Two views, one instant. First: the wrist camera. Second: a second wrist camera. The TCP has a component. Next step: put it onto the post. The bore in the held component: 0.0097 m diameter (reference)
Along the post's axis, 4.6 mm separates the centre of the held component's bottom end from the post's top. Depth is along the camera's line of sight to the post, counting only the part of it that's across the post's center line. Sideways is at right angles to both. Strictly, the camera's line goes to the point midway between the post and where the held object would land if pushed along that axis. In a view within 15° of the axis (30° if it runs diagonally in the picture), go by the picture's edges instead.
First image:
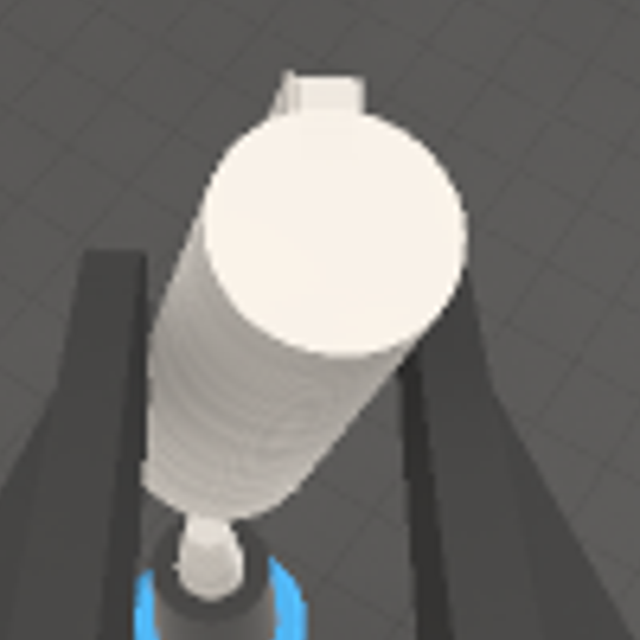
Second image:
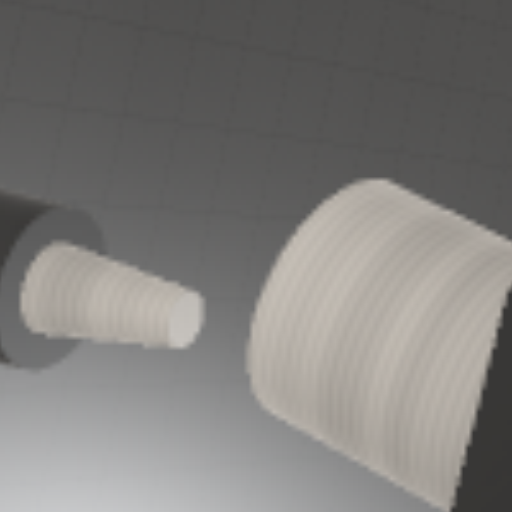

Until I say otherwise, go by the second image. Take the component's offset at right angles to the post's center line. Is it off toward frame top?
Yes
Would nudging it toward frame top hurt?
Yes
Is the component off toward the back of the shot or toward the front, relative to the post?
Toward the back
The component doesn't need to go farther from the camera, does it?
No, it doesn't.
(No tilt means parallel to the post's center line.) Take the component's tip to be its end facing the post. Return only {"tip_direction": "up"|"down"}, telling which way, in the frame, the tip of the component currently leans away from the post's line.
{"tip_direction": "up"}
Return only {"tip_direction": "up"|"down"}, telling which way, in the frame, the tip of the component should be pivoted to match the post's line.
{"tip_direction": "down"}
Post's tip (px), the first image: (206, 527)
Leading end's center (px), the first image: (219, 427)
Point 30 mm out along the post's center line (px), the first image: (187, 317)
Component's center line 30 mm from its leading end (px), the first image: (316, 262)
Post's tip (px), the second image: (185, 319)
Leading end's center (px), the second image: (329, 294)
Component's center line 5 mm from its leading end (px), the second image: (412, 337)
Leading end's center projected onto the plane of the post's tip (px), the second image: (249, 276)
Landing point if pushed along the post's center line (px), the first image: (221, 455)
